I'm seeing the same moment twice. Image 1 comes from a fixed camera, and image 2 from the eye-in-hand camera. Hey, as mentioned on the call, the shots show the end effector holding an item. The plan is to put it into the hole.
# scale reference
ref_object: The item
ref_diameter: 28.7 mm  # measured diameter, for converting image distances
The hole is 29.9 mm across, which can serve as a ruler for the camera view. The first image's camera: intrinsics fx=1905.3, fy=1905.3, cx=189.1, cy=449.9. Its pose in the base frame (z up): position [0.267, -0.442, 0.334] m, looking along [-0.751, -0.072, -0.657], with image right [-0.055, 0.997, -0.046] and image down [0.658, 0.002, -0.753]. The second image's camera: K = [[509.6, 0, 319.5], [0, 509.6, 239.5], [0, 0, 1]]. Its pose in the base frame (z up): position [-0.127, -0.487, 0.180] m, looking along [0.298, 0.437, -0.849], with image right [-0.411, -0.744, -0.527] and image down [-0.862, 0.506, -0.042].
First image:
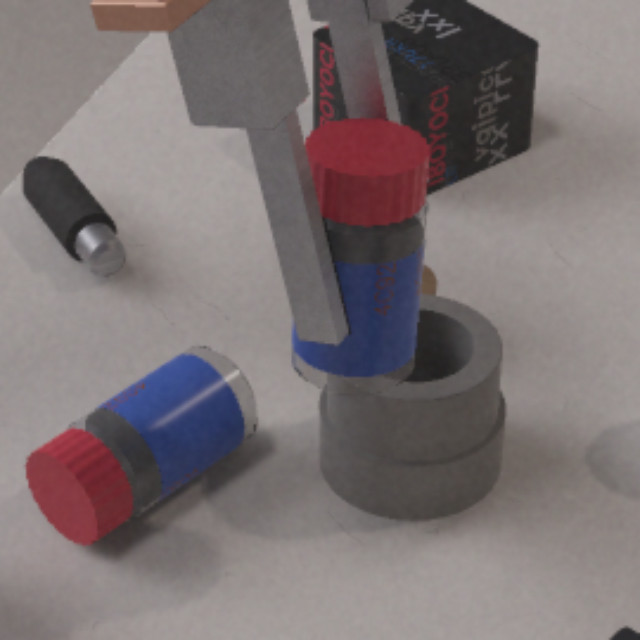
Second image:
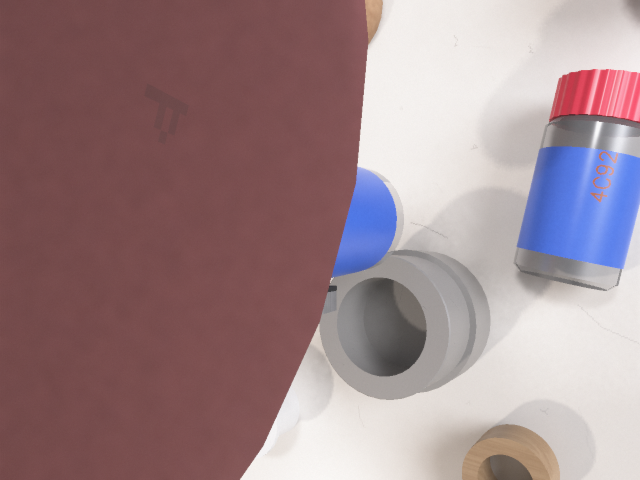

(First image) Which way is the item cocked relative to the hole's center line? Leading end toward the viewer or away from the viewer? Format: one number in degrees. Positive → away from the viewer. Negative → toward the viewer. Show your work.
If it were straight, the item would be seen about 51° from end-on
It's seen about 56° from end-on
Its back end leans 56 - 51 = 5° away from the viewer, so its leading end points toward the viewer
Answer: -5
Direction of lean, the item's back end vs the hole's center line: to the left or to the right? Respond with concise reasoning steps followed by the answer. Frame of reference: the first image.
Leading end at (351, 366)
50 mm back along its center line: (365, 177)
If it were straight, that would be at (354, 187)
The difference has a component of 10.4 px to the right
At about 4.6 px/mm, that's 10.4 / 4.6 = 2.3 mm
Its back end leans asin(2.3 / 50) = 3° that way, so its leading end points to the left
Answer: Right
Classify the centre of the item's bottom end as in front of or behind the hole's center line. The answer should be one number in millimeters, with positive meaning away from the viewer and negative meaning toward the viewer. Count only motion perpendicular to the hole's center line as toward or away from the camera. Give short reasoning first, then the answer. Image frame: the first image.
The first image: leading end at (351, 366), hole at (414, 344)
The second image: leading end at (359, 219), hole at (379, 326)
Let g be the gap along the axis, d the offset away from the first image's camera, and s the offset to the right in the first image
s ≈ -15.0 mm
In the first image it looks -5.6 mm out along the axis: 0.79 g + 0.62 d + 0.01 s = -5.6
In the second image it looks -30.2 mm across the axis (down is positive): 0.98 d + 0.19 s = -30.2
Solving: g = 15.0 mm, d = -27.9 mm
Answer: -27.9
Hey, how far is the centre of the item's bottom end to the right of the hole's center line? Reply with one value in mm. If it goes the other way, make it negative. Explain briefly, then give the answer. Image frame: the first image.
Leading end at (351, 366), hole at (414, 344)
Gap along the axis ≈ 14.8 mm
Pushed straight in, it lands at (351, 415)
Its miss has a component of 61.3 px to the left
Scale that way ≈ 4.1 px/mm
Offset = 61.3 / 4.1 = 15.0 mm
Answer: -15.0
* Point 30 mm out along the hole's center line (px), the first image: (418, 246)
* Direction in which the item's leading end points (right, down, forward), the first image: [-0.01, 0.80, 0.60]
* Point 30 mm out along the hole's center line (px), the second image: (328, 338)
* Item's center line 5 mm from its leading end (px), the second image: (350, 219)
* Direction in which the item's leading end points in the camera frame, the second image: [0.53, -0.05, 0.85]
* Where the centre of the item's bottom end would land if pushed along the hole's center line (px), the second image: (381, 222)
